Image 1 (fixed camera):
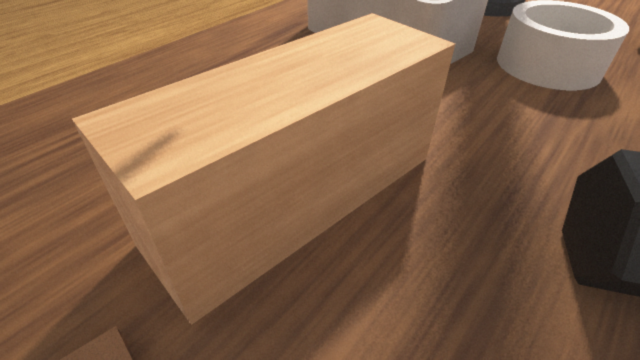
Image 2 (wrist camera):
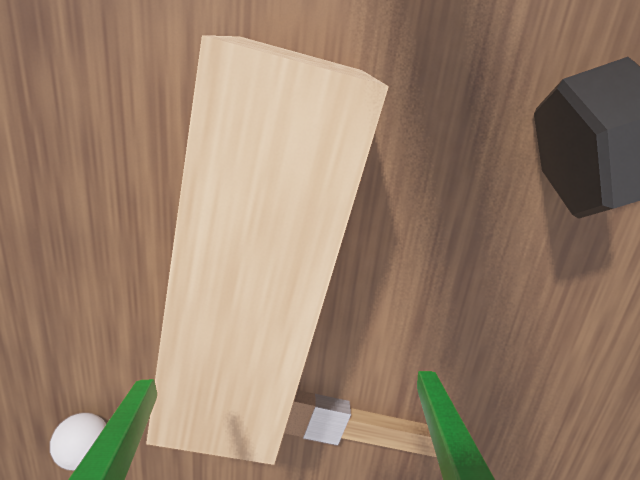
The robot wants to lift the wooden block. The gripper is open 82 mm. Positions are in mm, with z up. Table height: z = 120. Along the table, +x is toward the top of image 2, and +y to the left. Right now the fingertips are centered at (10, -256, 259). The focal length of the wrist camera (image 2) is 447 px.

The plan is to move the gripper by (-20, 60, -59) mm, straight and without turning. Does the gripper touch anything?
Yes

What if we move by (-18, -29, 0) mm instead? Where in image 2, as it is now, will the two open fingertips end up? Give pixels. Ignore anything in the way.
(251, 427) and (498, 420)

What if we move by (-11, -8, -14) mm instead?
(195, 383) and (427, 376)

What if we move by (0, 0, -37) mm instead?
(185, 319) and (396, 313)

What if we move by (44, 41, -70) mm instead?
(93, 186) and (291, 181)
